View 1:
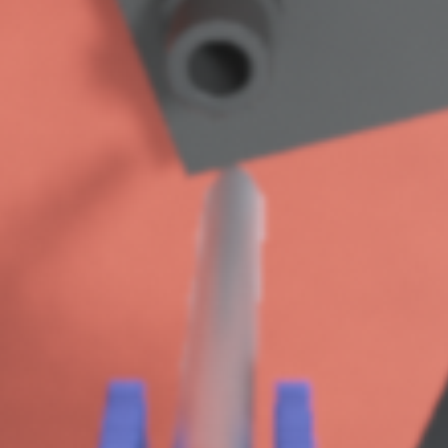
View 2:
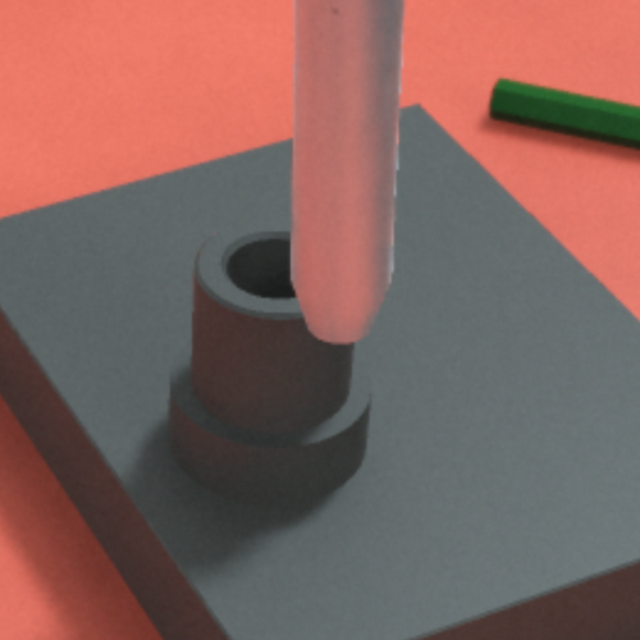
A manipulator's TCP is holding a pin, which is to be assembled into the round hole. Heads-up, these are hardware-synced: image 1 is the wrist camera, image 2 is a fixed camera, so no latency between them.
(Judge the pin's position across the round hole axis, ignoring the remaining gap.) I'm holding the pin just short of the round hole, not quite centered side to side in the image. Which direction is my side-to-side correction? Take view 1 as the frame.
Leftward.
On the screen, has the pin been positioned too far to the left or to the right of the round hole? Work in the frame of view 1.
It has been positioned too far to the right.
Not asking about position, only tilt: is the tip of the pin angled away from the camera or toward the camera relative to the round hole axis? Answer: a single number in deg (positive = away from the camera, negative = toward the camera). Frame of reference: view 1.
+1
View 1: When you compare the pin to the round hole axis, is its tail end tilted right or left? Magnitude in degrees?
2° left
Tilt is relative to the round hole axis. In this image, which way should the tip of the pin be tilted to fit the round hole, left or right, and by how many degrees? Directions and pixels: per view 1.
Left, 2 degrees
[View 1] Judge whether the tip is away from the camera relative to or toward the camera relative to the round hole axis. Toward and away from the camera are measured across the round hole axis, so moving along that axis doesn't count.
Away
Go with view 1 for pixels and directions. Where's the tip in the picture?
x=234, y=183
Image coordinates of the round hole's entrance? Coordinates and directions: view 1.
x=218, y=70
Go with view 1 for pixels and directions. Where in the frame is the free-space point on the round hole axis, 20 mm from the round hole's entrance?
x=215, y=146
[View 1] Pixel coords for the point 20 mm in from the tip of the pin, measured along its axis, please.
x=227, y=270
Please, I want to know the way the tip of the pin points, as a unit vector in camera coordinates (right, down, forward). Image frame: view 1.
[0.03, -0.43, 0.90]
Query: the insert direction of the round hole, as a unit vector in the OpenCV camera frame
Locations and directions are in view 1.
[0.00, -0.44, 0.90]
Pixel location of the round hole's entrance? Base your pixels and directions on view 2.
x=277, y=264
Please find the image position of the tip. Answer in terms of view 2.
x=339, y=323
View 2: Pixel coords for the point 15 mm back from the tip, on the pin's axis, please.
x=344, y=177
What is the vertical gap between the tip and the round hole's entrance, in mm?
5.1
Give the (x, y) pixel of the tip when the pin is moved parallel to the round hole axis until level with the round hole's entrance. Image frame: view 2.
x=335, y=369
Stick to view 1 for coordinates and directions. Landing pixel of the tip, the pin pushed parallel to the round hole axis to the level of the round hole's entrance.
x=234, y=163
